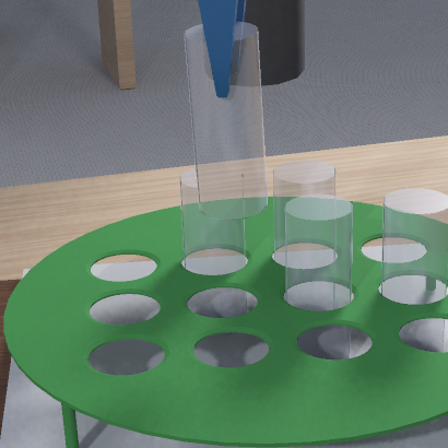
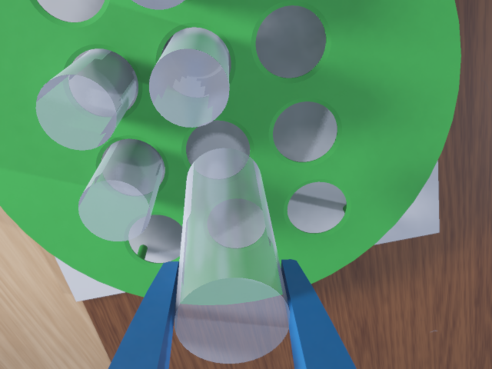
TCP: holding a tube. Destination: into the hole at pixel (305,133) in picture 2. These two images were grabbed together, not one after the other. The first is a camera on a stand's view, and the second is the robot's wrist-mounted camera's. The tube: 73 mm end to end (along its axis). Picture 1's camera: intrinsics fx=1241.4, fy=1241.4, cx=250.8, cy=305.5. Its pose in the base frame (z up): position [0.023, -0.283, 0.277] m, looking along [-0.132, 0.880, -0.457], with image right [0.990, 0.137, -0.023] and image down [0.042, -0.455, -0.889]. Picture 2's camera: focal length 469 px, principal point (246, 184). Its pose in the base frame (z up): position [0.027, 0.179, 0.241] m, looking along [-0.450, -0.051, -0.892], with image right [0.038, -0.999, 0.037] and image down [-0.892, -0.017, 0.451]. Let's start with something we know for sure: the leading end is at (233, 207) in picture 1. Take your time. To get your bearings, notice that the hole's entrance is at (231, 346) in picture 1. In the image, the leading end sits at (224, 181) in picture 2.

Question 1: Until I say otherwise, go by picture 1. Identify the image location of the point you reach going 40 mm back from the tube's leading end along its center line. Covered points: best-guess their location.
(226, 113)
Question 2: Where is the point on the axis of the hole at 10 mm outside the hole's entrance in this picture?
(230, 324)
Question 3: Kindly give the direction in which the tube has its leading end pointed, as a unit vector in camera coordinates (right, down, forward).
[0.06, 0.87, 0.48]
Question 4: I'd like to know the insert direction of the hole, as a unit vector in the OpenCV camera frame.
[0.02, 0.89, 0.46]
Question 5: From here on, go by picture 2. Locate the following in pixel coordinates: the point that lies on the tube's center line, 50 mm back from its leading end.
(229, 264)
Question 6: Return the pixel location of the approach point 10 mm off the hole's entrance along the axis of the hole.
(308, 141)
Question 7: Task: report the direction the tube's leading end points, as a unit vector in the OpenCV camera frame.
[-0.07, -0.48, 0.88]
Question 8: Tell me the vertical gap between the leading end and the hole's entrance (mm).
44 mm
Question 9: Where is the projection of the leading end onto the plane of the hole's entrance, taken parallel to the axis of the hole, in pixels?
(224, 138)
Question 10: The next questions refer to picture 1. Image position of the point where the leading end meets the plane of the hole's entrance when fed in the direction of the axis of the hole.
(236, 303)
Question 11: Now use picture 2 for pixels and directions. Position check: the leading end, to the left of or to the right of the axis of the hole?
Left
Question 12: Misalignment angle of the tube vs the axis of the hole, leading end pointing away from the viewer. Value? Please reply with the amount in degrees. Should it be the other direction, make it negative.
-2
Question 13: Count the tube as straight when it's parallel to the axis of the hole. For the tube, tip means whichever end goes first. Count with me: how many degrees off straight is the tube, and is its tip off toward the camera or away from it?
2 degrees, toward the camera.
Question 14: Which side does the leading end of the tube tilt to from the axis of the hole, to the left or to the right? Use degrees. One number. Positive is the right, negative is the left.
-1
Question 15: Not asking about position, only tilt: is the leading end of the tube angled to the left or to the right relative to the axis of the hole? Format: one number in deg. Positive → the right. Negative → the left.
-1
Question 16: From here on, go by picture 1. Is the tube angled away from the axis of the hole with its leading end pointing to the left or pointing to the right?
Right
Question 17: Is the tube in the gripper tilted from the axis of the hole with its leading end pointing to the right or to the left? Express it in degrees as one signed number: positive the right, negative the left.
2
